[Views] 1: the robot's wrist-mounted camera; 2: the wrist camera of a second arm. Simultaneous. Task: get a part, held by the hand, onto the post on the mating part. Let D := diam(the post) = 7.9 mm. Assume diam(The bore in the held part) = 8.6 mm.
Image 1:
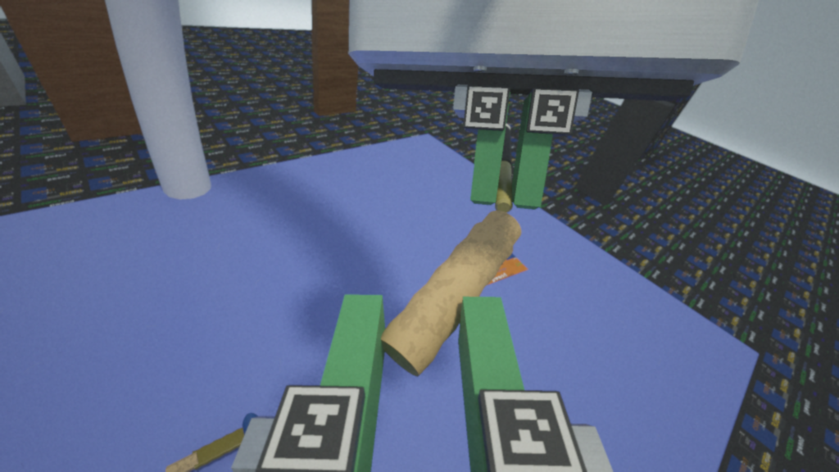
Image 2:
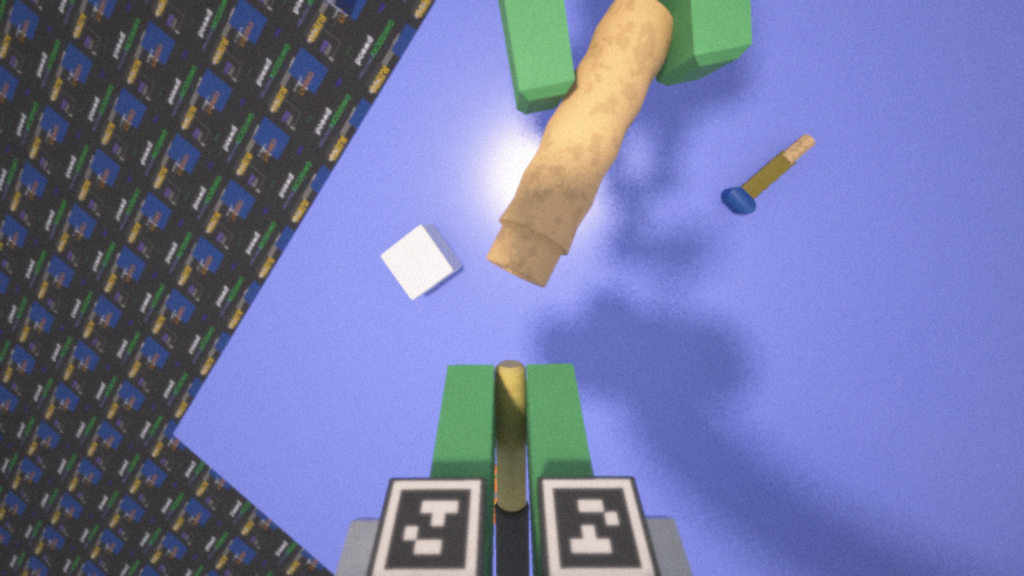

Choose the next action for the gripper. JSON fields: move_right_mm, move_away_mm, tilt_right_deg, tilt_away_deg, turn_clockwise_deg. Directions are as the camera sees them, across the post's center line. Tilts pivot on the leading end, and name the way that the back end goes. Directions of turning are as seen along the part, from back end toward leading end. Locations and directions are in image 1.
{"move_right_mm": 0.0, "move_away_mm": 8.2, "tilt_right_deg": 29, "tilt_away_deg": -8, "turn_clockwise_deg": 0}
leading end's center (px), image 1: [503, 225]
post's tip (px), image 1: [503, 207]
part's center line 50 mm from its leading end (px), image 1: [423, 325]
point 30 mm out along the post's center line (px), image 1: [504, 252]
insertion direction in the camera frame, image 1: [0.20, -0.62, 0.76]
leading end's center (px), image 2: [514, 273]
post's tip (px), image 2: [510, 363]
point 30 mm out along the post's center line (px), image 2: [508, 243]
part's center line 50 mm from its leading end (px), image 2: [615, 74]
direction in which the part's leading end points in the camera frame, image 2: [-0.45, 0.89, -0.03]
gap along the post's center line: 24.0 mm
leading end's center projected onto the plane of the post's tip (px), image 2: [515, 376]
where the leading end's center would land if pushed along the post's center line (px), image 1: [503, 192]

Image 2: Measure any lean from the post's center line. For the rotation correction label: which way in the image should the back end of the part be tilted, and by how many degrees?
Left, 27°

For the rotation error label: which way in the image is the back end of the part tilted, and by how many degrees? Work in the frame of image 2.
Right, 27°
